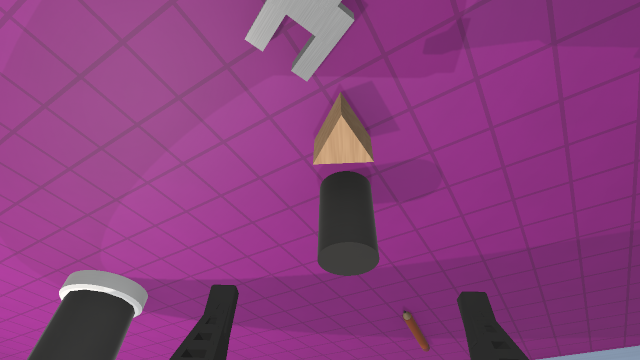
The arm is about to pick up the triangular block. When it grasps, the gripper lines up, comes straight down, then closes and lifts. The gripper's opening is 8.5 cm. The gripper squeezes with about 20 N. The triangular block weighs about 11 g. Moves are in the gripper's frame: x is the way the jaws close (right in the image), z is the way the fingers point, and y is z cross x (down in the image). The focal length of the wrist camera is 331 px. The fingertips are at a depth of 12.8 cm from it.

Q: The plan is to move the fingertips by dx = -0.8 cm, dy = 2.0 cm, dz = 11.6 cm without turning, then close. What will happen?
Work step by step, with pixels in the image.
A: Open fingertips: (265, 142) and (390, 145)
Their height above the table: 1.0 cm
Way in: clear.
The fingers overlap it by 1.6 cm from their tips.
Width at the pads: 3.9 cm
Once gripped, the pads press on it head-on.
Weight: about 11 g
Center of mass: (342, 135), 1.2 cm horizontally from the middle of where it's gripped
The pads can hold that.
Answer: It's held firmly, and lifts cleanly.

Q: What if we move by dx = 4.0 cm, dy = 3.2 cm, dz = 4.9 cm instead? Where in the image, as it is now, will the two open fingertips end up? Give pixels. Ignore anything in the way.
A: (336, 236) and (489, 240)

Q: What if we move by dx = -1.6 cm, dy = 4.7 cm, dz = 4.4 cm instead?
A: (238, 256) and (384, 260)

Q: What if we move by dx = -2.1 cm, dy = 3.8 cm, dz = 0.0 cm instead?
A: (206, 326) and (388, 332)
